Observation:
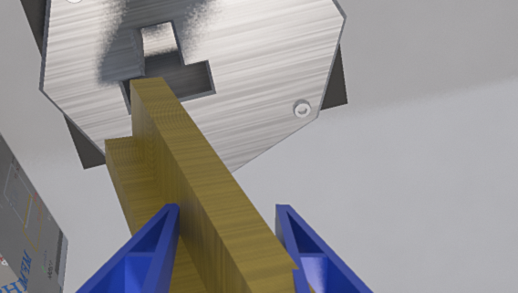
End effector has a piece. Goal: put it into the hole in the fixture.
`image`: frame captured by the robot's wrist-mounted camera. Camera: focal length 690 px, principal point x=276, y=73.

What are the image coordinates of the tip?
x=146, y=117
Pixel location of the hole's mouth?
x=162, y=65
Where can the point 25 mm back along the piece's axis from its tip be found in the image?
x=169, y=158
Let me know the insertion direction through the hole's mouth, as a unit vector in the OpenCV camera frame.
[-0.19, -0.46, 0.87]
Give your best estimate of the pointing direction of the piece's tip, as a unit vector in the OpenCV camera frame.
[-0.37, -0.31, 0.88]
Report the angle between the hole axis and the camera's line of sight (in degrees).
27
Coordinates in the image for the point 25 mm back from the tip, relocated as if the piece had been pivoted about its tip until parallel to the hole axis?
x=149, y=174
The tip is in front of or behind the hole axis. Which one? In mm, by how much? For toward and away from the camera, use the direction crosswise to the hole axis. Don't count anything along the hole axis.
0 mm
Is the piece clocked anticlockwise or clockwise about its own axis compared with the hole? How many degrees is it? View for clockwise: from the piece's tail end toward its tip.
13° clockwise
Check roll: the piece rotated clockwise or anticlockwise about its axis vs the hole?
Clockwise
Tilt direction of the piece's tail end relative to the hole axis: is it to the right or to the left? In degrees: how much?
11° right
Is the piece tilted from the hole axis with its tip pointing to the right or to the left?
Left
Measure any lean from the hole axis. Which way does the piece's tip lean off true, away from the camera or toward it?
Away
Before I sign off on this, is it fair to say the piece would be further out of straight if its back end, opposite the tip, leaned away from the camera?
No
